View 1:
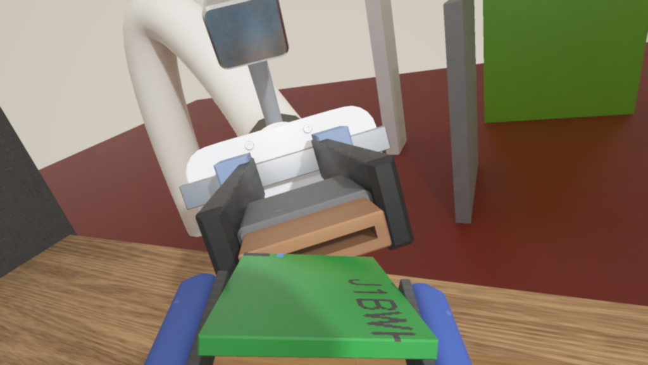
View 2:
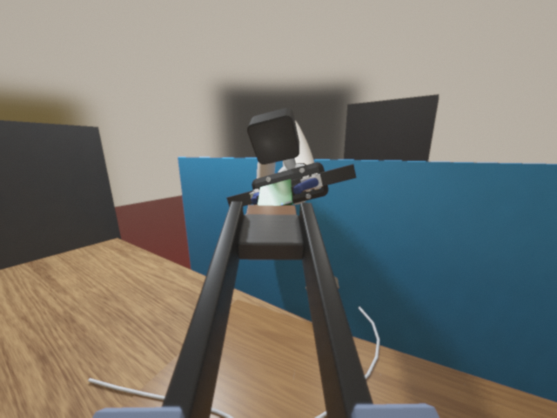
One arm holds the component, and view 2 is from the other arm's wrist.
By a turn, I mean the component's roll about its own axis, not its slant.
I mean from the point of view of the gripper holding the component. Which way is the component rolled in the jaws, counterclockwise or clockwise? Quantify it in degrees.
Counterclockwise, 0.2°
